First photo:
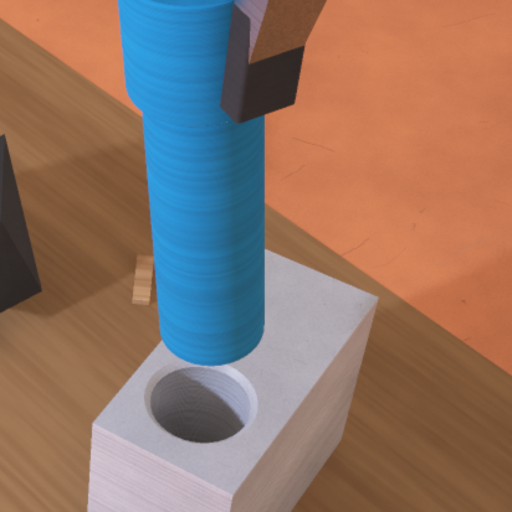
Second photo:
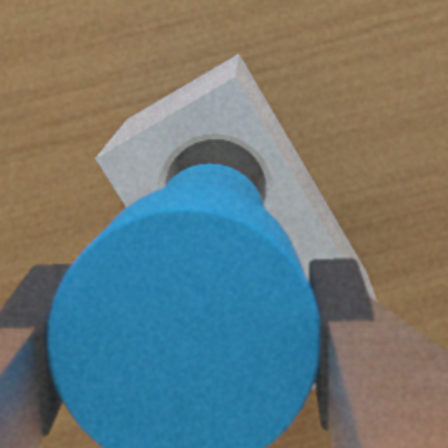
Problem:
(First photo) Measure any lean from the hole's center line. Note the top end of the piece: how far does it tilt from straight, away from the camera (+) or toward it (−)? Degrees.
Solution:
-3.5°
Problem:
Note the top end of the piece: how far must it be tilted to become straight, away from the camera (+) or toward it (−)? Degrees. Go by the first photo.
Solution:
3.5°
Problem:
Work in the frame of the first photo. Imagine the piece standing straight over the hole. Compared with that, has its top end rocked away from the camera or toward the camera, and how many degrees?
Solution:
Toward the camera, 3.5 degrees.
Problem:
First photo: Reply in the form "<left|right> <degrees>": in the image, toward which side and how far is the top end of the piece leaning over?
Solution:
left 6.5
